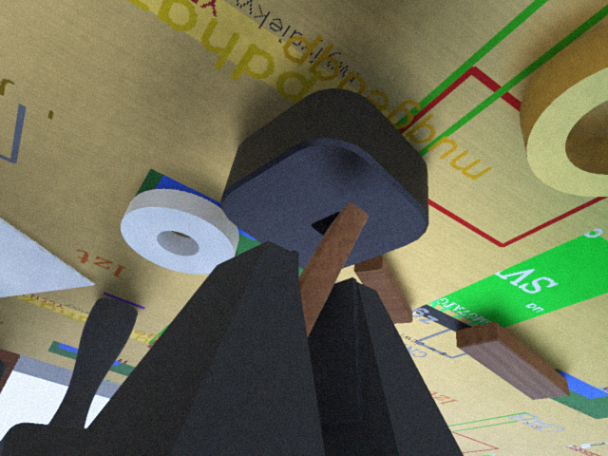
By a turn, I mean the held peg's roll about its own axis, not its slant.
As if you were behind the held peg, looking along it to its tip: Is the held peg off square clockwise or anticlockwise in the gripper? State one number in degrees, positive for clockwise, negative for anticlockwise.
-23
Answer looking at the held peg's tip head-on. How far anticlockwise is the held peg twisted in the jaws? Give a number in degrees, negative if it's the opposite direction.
-23
